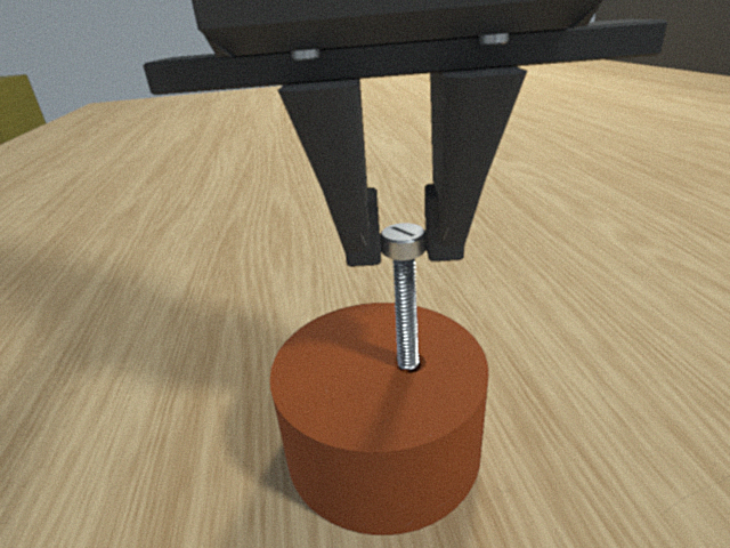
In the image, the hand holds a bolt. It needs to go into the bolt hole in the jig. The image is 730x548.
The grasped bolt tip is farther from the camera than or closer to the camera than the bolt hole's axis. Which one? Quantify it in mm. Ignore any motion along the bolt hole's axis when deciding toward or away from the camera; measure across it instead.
1 mm closer
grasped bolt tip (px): (407, 363)
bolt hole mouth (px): (409, 362)
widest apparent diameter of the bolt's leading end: 20 px
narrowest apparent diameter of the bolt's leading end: 13 px
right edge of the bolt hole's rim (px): (421, 362)
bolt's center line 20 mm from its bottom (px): (405, 305)
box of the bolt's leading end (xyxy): [397, 356, 417, 369]
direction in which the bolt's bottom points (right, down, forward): [0.07, 0.87, 0.49]

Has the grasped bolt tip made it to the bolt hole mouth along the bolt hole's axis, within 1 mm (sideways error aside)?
yes
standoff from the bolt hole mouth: 0 mm
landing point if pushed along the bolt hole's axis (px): (407, 363)
